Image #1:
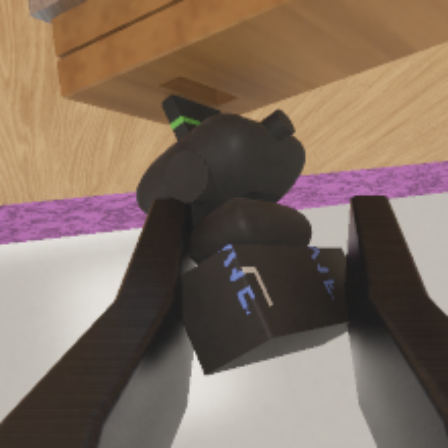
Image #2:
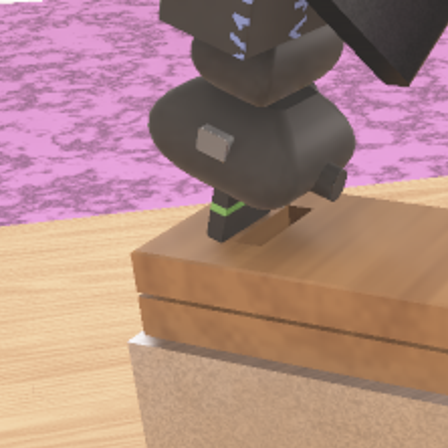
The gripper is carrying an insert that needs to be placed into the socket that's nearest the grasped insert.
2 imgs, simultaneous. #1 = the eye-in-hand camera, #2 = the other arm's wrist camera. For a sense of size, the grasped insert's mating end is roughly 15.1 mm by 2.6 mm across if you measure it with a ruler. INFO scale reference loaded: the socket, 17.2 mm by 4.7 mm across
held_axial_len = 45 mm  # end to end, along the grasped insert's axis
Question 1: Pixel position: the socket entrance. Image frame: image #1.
(200, 92)

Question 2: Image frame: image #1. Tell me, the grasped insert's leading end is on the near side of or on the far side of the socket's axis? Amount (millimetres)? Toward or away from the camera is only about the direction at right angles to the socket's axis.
5.1 mm to the far side

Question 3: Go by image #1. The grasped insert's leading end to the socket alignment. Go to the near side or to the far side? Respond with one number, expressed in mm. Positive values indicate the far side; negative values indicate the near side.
-5.1

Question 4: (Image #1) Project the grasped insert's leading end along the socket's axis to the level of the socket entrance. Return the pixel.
(191, 103)

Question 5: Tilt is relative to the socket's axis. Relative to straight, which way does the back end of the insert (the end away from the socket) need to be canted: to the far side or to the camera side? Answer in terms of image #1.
Far side

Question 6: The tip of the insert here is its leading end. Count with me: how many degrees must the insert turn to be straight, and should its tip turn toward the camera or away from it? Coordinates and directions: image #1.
9.8 degrees, toward the camera.

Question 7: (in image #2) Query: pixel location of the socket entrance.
(275, 224)

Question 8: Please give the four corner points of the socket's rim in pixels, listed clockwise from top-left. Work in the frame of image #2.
(233, 241), (288, 205), (314, 208), (261, 246)

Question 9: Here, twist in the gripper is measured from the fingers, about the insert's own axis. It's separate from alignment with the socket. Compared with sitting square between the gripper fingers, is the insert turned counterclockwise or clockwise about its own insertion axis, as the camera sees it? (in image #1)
Counterclockwise

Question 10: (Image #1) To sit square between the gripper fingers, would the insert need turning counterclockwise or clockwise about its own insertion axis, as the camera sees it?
Clockwise

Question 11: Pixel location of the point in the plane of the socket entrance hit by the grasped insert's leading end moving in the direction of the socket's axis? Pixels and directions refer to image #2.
(240, 227)

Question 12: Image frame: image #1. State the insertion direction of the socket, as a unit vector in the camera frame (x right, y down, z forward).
[-0.17, -0.98, 0.14]

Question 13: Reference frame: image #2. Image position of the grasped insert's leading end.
(239, 224)

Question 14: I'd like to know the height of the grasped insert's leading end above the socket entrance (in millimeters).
0.6

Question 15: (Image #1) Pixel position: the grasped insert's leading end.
(192, 106)

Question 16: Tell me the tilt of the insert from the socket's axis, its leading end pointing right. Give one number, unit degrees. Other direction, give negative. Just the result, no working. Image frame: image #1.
-14.2

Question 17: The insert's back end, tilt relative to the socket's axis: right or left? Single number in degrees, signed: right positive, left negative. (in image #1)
14.2

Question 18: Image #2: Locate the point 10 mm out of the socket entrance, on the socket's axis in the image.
(269, 157)

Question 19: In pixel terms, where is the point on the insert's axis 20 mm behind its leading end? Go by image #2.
(262, 94)

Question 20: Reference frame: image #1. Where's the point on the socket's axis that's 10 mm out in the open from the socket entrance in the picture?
(210, 149)
